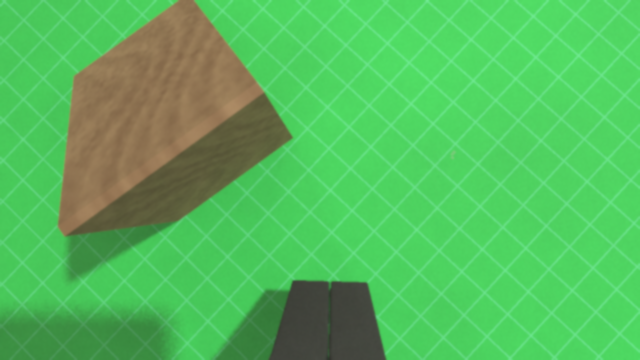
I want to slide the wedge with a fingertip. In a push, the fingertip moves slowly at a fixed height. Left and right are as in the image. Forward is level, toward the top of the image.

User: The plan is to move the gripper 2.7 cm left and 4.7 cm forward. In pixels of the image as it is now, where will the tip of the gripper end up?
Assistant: [222, 125]

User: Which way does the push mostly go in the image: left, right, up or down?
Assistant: up

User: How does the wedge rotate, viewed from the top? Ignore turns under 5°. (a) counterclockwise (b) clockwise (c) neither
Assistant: a

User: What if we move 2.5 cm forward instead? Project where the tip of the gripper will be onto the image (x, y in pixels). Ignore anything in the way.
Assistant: [329, 213]

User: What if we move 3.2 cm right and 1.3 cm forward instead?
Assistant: [459, 260]
